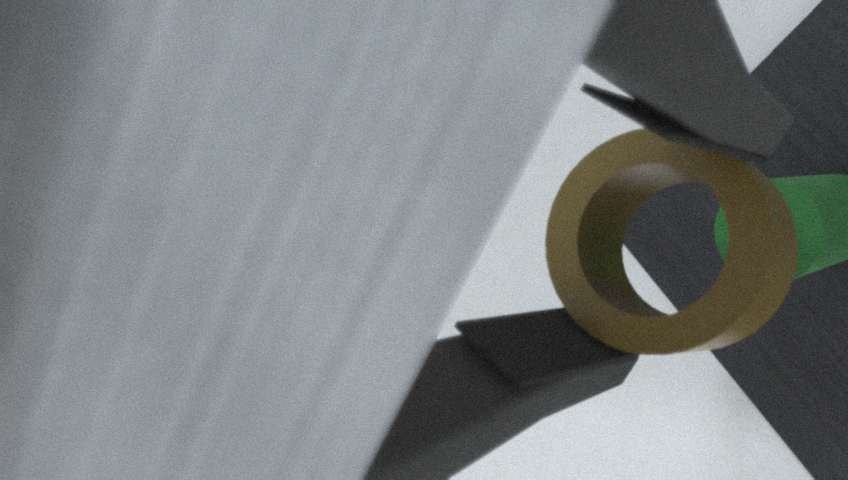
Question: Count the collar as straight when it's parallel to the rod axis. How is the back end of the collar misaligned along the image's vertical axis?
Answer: Tilted up
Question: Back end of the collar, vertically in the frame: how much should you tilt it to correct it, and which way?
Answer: 8°, down
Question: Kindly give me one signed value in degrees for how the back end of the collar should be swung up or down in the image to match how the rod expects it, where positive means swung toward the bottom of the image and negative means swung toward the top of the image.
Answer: +8°
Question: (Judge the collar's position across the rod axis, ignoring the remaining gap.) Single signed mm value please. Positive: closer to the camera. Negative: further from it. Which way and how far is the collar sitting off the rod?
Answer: -2.2
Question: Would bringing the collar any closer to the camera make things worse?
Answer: No
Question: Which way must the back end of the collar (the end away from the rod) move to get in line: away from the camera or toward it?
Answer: Away from the camera
